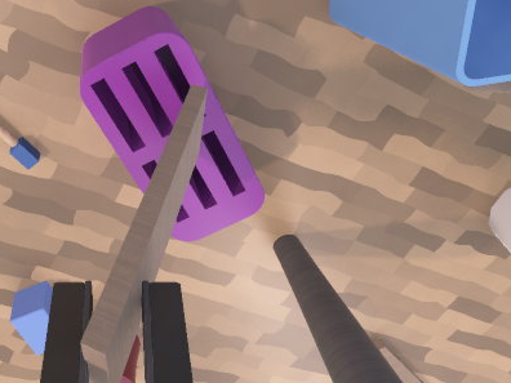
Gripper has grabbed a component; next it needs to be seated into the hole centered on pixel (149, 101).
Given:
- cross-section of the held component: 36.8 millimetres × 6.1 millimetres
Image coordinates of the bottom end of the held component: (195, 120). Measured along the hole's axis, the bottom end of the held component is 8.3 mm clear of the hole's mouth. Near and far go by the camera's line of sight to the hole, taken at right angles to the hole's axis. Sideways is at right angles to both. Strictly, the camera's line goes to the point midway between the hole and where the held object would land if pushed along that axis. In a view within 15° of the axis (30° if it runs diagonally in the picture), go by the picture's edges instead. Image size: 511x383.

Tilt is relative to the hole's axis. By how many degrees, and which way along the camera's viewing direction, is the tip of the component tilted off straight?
6° toward the camera
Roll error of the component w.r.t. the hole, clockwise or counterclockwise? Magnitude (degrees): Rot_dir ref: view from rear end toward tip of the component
Clockwise, 30°
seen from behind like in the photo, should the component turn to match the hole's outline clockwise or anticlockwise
anticlockwise
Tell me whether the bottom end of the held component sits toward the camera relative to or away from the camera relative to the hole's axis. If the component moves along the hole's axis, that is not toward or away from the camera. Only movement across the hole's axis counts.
Away
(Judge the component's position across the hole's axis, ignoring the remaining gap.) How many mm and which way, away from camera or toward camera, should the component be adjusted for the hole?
12 mm toward the camera.
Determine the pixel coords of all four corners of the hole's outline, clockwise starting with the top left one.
(121, 68), (135, 61), (175, 131), (162, 137)
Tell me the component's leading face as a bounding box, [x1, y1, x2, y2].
[185, 84, 207, 152]
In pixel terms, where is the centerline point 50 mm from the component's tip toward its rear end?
(155, 225)
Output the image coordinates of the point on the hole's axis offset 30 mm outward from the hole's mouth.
(161, 138)
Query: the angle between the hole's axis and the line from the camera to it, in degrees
27°
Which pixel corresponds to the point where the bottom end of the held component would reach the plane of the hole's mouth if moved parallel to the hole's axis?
(191, 111)
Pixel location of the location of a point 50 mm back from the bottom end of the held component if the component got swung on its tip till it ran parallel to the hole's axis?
(235, 202)
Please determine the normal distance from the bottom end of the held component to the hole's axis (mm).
18 mm
